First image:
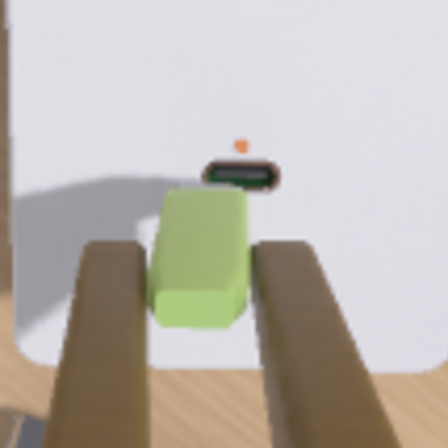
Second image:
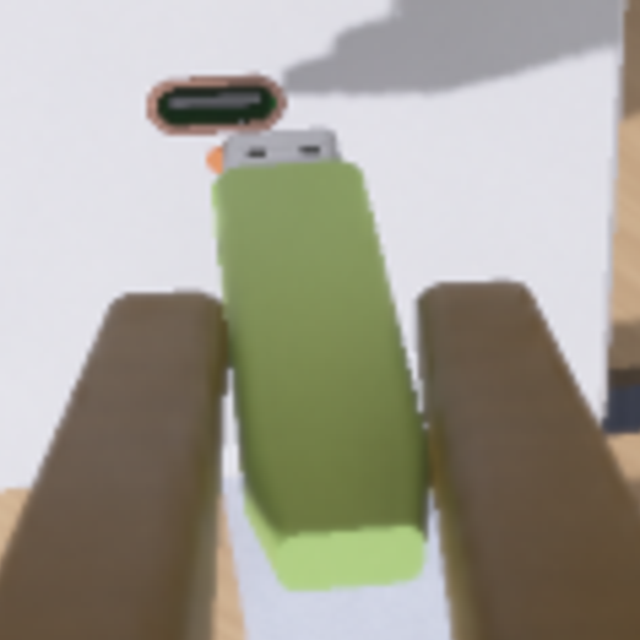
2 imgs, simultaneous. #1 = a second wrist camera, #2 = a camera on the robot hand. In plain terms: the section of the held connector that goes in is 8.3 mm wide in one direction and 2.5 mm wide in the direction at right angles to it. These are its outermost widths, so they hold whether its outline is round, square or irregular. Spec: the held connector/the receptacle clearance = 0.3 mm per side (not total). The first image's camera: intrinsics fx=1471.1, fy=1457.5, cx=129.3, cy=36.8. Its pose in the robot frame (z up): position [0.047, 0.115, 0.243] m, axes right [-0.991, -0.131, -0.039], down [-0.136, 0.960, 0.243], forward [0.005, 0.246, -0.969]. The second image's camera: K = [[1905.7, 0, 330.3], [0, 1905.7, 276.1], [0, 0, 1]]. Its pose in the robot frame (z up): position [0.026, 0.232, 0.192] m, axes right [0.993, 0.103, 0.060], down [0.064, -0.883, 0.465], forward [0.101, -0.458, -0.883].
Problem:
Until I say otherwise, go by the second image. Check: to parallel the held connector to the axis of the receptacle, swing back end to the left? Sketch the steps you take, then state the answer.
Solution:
Leading end at (279, 144)
30 mm back along its center line: (323, 397)
If it were straight, that would be at (298, 357)
The difference has a component of 22.9 px to the right
At about 17.43 px/mm, that's 22.9 / 17.43 = 1.3 mm
Its back end leans asin(1.3 / 30) = 2° that way, so its leading end points to the left
Final answer: Yes
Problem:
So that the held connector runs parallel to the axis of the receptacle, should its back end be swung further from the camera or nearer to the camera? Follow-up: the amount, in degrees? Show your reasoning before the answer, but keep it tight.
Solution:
Leading end at (279, 144)
30 mm back along its center line: (323, 397)
If it were straight, that would be at (298, 357)
The difference has a component of 42.7 px further from the camera
At about 14.99 px/mm, that's 42.7 / 14.99 = 2.8 mm
Its back end leans asin(2.8 / 30) = 5° that way, so its leading end points nearer to the camera
Final answer: Nearer, 5 deg
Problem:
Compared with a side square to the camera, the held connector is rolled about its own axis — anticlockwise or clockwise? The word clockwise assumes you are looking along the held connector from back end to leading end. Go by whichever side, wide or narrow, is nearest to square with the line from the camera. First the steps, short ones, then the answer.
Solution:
Across its leading end, its midline runs from (222, 148) to (337, 140)
Square to the camera, that would run from (222, 154) to (336, 134)
So it's rolled about 7° clockwise
Final answer: Clockwise
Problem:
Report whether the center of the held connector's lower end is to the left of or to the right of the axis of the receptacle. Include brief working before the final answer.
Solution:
Leading end at (279, 144), receptacle at (216, 105)
Gap along the axis ≈ 7.3 mm
Pushed straight in, it lands at (276, 104)
Its miss has a component of 59.9 px to the right
Scale that way ≈ 13.49 px/mm
Offset = 59.9 / 13.49 = 4.4 mm
Final answer: Right
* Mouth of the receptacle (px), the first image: (241, 176)
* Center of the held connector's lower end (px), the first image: (208, 193)
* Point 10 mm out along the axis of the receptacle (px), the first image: (244, 203)
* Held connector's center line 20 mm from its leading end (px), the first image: (203, 238)
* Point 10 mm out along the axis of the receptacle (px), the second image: (217, 160)
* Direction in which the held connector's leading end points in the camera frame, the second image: [-0.11, -0.54, 0.83]
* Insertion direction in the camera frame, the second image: [-0.06, -0.46, 0.88]
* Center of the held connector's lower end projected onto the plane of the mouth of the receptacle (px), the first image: (207, 174)
